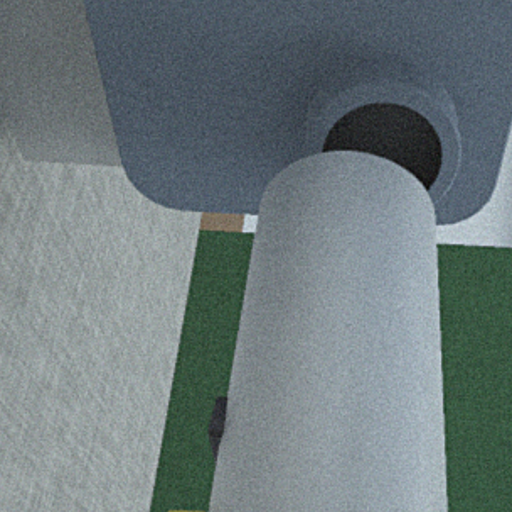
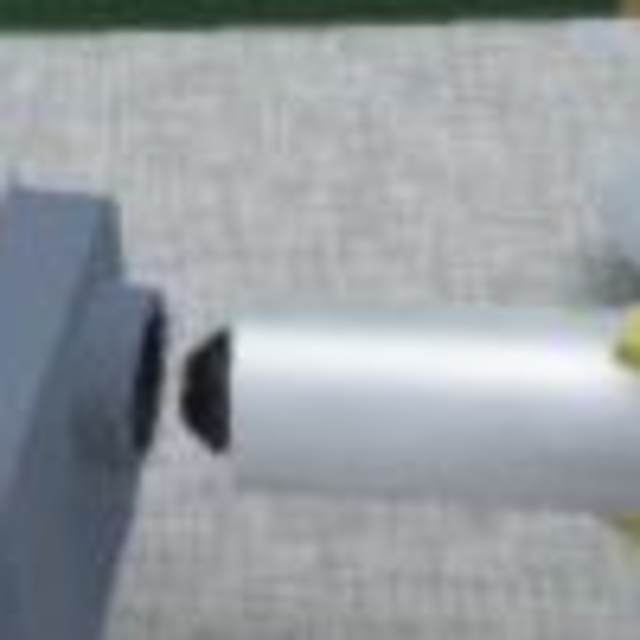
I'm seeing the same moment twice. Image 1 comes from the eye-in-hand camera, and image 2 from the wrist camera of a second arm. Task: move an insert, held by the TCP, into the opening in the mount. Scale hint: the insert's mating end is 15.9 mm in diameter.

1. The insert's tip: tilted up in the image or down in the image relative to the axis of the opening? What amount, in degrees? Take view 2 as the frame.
down, 4°
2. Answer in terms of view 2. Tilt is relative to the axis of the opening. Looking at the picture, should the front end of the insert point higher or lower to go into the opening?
higher
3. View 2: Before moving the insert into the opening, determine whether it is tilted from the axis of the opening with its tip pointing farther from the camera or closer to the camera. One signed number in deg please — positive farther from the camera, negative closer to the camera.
-5
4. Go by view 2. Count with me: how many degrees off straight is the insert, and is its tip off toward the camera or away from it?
5 degrees, toward the camera.
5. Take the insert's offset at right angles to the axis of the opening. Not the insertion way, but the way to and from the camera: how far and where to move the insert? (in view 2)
5.8 mm closer to the camera
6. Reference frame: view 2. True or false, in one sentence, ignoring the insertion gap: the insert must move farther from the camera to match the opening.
False, it must not move farther from the camera.
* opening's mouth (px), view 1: (381, 160)
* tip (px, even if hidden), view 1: (349, 191)
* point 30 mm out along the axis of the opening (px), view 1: (384, 300)
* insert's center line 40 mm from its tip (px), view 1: (334, 426)
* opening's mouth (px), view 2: (148, 381)
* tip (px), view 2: (183, 389)
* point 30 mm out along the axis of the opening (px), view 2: (386, 411)
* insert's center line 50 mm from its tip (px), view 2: (578, 410)
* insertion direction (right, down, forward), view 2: [-0.98, -0.11, 0.18]
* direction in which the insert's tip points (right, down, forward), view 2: [-1.00, -0.05, 0.09]
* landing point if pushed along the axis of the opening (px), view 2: (156, 385)
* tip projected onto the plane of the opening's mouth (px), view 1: (349, 177)
